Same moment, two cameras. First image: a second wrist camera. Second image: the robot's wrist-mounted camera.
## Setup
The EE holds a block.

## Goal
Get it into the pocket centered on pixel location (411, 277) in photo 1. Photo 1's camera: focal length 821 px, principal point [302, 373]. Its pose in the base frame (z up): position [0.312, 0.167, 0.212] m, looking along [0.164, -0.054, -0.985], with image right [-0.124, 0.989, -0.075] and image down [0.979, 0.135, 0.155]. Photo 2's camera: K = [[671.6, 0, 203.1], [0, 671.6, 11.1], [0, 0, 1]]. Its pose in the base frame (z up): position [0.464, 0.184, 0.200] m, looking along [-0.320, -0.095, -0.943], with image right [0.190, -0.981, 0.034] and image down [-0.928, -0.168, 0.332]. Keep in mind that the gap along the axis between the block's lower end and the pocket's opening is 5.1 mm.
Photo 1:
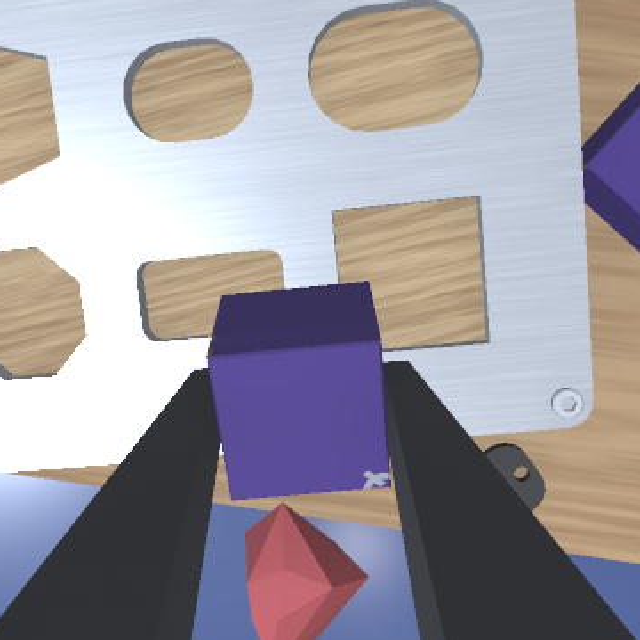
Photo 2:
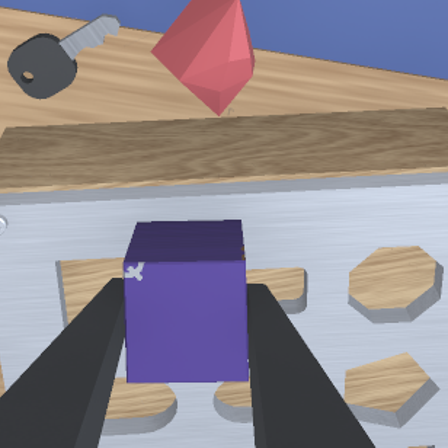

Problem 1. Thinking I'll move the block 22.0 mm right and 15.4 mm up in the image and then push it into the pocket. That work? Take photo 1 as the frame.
Not yet. Swing the block's rear end 4.1° left and 17.4° up in the image, pivoting on its leading end. Then make that move, and push it straight in.
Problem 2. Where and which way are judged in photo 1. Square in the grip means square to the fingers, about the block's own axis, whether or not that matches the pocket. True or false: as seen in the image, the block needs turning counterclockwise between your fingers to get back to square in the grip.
False
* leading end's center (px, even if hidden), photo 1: [302, 353]
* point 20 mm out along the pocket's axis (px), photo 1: [417, 281]
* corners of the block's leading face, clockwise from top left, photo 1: [224, 296], [366, 282], [375, 407], [243, 419]
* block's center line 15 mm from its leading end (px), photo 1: [302, 387]
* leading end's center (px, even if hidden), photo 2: [190, 271]
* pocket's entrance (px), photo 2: [112, 300]
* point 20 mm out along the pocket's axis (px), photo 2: [104, 356]
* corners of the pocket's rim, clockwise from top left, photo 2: [54, 260], [160, 255], [166, 337], [65, 343]
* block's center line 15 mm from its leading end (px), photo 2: [188, 296]
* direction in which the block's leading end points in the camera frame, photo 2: [0.02, -0.03, 1.00]
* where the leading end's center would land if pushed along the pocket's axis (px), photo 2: [190, 259]
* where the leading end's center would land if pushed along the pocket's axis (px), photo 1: [304, 350]
